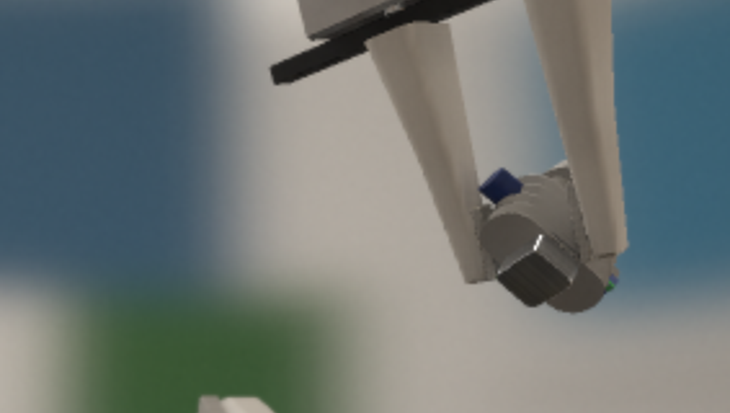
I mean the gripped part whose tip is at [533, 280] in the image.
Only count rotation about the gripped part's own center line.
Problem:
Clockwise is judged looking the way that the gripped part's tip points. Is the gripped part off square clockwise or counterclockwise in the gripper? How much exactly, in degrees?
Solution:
25.9 deg clockwise
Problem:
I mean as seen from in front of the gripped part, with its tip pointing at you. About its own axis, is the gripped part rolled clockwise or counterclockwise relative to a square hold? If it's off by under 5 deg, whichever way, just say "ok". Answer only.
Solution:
counterclockwise
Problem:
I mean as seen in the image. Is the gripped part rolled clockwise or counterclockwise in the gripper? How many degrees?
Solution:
25.9 deg counterclockwise
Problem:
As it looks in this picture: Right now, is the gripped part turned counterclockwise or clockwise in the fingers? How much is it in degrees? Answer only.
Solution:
25.9 deg counterclockwise
